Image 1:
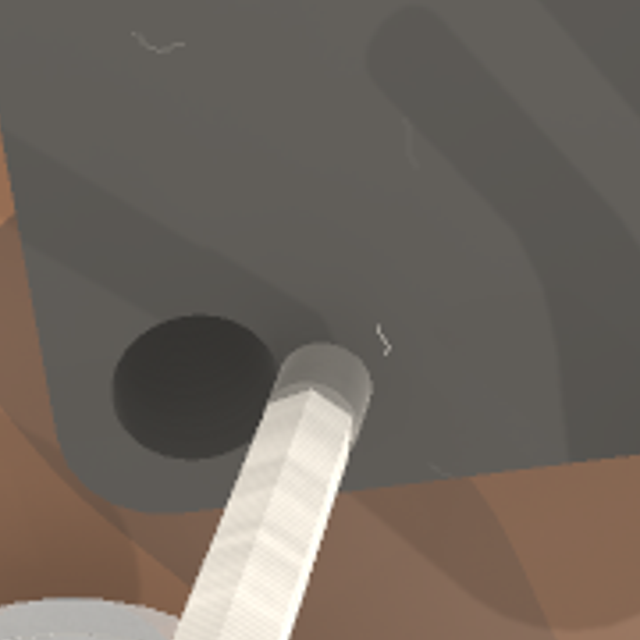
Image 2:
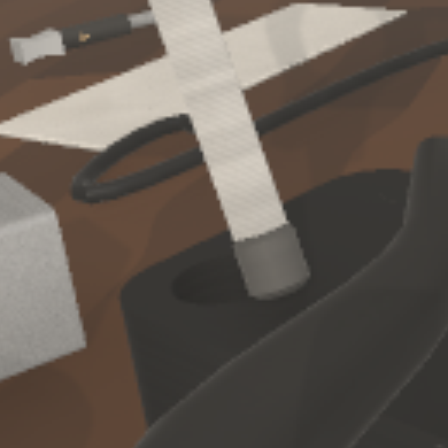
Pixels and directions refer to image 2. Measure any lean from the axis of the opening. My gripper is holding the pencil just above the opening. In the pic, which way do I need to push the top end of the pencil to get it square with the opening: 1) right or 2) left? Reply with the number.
1
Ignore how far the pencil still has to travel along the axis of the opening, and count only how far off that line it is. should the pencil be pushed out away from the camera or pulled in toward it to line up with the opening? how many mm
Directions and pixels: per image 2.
pushed out away from the camera, 9.2 mm
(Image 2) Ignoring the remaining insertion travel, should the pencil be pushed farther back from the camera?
Yes.
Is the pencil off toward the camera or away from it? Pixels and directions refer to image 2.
toward
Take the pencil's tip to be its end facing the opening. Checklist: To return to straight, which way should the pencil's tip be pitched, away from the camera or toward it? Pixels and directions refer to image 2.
The tip should be pitched 15.5° away from the camera.
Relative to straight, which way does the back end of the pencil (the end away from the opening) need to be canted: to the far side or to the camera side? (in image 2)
Camera side
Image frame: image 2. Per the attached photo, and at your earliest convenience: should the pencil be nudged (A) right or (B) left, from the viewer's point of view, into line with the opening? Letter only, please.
B
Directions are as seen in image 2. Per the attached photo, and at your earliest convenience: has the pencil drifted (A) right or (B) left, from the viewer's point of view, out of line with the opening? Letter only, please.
A
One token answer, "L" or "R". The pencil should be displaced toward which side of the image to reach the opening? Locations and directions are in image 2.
L
